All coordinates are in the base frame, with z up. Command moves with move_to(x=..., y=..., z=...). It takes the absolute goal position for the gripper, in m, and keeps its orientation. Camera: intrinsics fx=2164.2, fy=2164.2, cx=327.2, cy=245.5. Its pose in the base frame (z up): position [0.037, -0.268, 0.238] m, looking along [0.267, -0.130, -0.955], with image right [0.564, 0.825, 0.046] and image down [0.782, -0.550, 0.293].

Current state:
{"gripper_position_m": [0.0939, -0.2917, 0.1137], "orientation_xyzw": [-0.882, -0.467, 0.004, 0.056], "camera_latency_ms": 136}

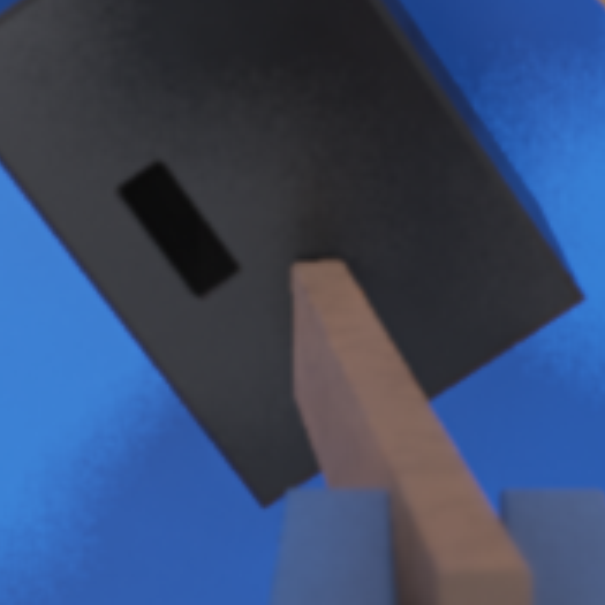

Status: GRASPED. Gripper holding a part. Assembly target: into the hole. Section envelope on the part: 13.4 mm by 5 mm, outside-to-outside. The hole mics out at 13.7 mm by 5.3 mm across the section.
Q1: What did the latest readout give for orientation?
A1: [-0.882, -0.467, 0.004, 0.056]
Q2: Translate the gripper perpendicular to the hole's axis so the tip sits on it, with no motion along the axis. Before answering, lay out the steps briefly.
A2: Now at [0.0939, -0.2917, 0.1137]
Move by [-0.0142, -0.0066, 0.0000]
x: 0.0939 - 0.0142 = 0.0797
y: -0.2917 - 0.0066 = -0.2983
z: 0.1137 + 0.0000 = 0.1137
Answer: move_to(x=0.0797, y=-0.2983, z=0.1137)
